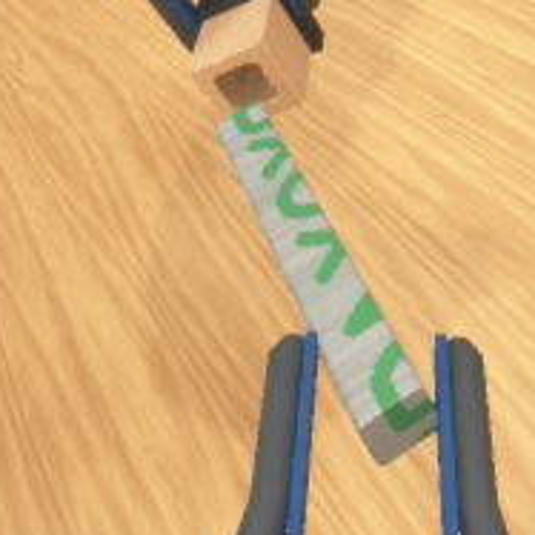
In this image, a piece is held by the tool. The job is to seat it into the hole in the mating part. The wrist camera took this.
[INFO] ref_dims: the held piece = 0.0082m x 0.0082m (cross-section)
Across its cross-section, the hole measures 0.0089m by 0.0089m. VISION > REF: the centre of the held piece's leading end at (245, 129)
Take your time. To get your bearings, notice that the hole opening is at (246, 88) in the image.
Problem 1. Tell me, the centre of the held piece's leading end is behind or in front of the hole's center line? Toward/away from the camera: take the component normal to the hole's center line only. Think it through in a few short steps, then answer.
Leading end at (245, 129), hole at (246, 88)
Gap along the axis ≈ 11.1 mm
Pushed straight in, it lands at (254, 85)
Its miss has a component of 4.4 px toward the viewer
Scale that way ≈ 4.56 px/mm
Offset = 4.4 / 4.56 = 1.0 mm
=> in front
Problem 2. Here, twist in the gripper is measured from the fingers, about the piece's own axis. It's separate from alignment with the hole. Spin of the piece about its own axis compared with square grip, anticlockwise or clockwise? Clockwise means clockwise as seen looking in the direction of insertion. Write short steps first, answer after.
Across its leading end, its midline runs from (222, 142) to (268, 115)
Square in the fingers, that would run from (220, 134) to (270, 123)
So it's rolled about 22° anticlockwise
=> anticlockwise
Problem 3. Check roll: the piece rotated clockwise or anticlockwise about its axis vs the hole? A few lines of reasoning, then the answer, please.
Across its leading end, its midline runs from (222, 142) to (268, 115)
Matched to the hole, that would run from (224, 144) to (266, 113)
So it's rolled about 7° clockwise
=> clockwise
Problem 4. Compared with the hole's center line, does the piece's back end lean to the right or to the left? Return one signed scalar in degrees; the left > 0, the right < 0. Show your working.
Leading end at (245, 129)
50 mm back along its center line: (366, 360)
If it were straight, that would be at (182, 426)
The difference has a component of 165.6 px to the right
At about 8.78 px/mm, that's 165.6 / 8.78 = 18.9 mm
Its back end leans asin(18.9 / 50) = 22° that way, so its leading end points to the left
=> -22
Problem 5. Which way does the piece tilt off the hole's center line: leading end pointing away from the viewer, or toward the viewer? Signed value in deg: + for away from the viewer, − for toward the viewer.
12
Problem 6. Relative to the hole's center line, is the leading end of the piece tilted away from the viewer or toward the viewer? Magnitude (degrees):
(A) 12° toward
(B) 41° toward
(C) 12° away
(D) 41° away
C
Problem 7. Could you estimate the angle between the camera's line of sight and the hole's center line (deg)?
39
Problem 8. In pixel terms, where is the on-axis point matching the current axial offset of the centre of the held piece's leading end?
(236, 131)
